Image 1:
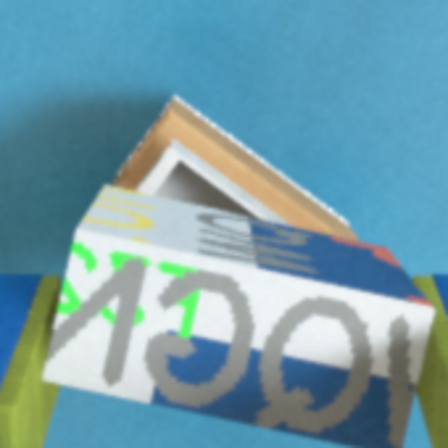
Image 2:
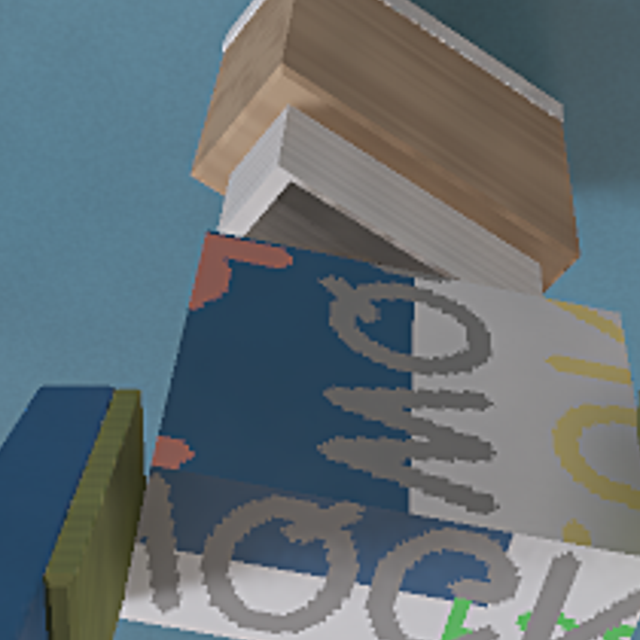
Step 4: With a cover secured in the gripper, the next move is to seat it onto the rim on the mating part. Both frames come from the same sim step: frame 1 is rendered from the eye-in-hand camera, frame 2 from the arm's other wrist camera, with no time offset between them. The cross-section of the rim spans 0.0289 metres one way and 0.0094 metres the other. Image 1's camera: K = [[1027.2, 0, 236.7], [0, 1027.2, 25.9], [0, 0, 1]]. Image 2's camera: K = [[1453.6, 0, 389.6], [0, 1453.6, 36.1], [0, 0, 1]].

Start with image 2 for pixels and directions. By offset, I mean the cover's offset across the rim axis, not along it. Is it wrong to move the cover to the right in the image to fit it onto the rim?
Yes
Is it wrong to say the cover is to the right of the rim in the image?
No
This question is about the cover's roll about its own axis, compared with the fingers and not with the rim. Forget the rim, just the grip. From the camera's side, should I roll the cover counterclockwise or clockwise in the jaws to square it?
counterclockwise
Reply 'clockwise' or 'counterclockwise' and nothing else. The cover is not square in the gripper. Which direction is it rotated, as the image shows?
clockwise
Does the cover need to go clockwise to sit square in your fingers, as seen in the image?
No
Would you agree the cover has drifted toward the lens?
Yes
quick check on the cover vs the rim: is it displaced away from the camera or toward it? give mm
toward the camera, 1.6 mm
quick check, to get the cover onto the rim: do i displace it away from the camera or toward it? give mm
away from the camera, 1.6 mm
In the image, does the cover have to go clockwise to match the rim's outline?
Yes.
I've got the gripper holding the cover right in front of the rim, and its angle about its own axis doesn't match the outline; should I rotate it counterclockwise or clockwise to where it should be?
Rotate it 24° clockwise.
